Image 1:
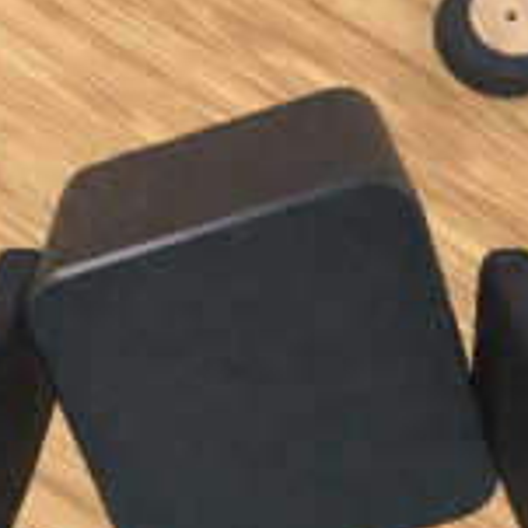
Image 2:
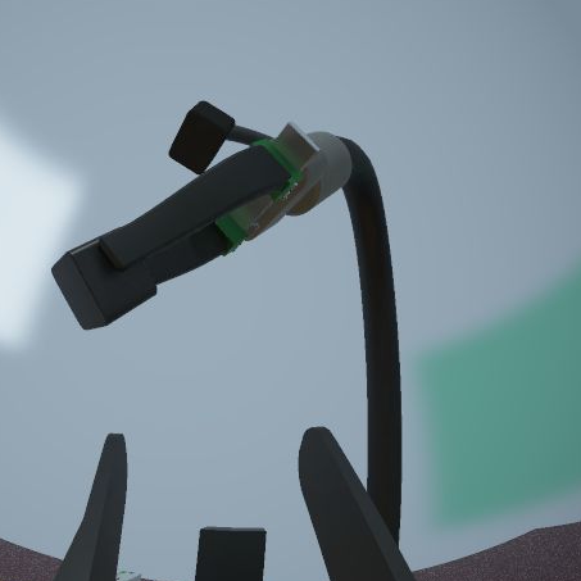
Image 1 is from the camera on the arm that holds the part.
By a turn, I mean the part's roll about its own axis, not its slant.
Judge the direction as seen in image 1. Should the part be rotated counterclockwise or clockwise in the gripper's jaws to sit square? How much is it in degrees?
clockwise, 17.9°
